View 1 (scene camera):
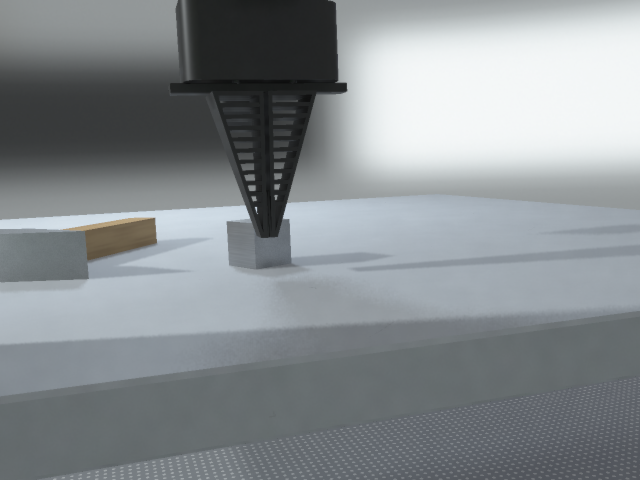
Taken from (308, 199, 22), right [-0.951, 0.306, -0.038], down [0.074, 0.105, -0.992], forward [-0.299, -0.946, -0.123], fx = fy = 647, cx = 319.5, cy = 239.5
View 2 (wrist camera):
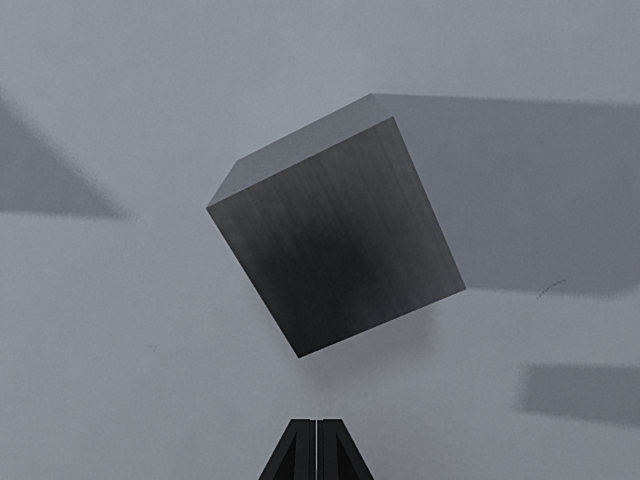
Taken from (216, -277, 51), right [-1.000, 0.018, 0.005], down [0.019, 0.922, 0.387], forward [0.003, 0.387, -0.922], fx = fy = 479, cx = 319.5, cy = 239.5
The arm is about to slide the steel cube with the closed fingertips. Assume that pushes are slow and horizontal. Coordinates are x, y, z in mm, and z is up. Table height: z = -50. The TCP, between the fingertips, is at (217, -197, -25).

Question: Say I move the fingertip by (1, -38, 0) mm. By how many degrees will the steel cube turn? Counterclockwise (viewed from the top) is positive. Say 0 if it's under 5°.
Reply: -21

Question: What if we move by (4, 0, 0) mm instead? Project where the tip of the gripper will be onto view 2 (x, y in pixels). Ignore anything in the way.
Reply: (298, 446)

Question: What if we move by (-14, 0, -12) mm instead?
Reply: (377, 405)
